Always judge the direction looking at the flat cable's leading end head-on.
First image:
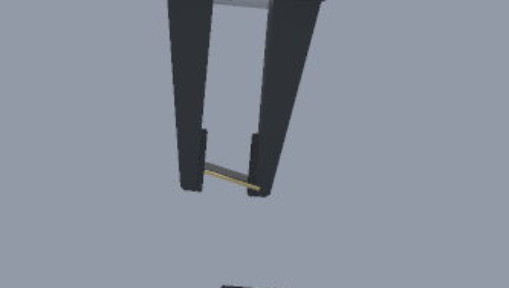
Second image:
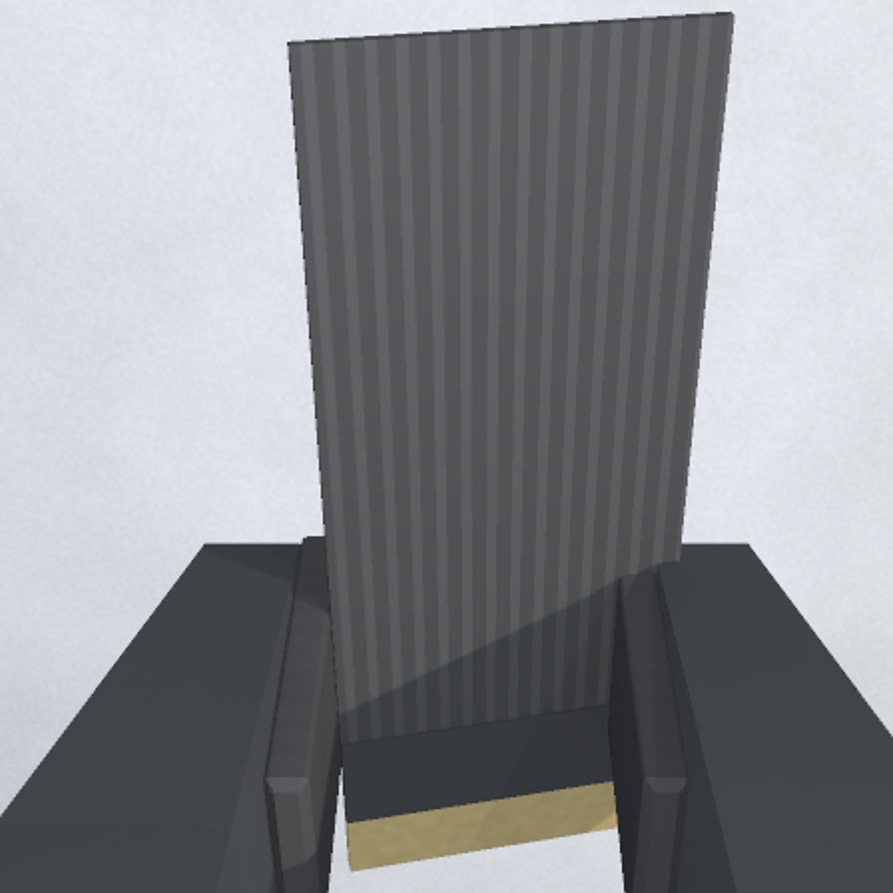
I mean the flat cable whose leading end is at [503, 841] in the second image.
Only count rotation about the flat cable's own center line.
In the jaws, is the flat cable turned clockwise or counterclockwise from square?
clockwise

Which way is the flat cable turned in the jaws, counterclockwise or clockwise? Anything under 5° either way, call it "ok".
clockwise
